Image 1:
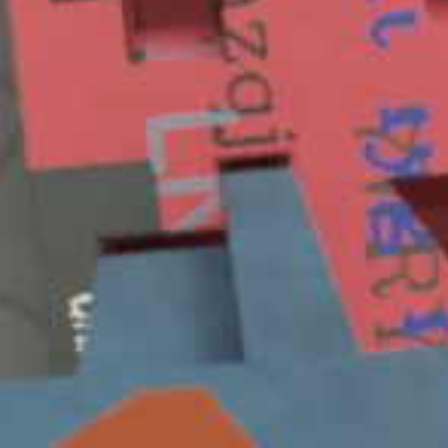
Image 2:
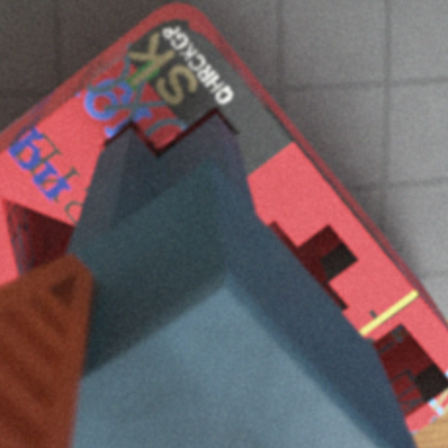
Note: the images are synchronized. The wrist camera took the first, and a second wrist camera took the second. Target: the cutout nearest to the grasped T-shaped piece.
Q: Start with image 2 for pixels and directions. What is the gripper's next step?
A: It's lined up and straight, so slide it straight in.
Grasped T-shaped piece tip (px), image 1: x=203, y=277
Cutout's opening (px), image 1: x=201, y=261
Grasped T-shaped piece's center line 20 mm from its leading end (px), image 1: x=205, y=321
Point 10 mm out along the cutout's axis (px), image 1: x=202, y=281
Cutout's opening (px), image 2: x=180, y=153
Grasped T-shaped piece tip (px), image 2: x=180, y=161
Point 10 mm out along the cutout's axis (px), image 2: x=181, y=164
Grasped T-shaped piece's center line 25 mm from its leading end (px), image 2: x=181, y=193
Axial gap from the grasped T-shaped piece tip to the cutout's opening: 0.0078 m
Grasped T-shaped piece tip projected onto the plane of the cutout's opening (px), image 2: x=180, y=153
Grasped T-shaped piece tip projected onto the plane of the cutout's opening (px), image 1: x=202, y=261
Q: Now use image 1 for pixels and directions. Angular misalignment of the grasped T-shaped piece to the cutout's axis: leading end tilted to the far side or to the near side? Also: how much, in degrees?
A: 0°
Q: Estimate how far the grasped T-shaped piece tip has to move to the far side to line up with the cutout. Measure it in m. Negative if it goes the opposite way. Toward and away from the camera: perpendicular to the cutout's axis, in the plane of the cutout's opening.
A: 0.0000
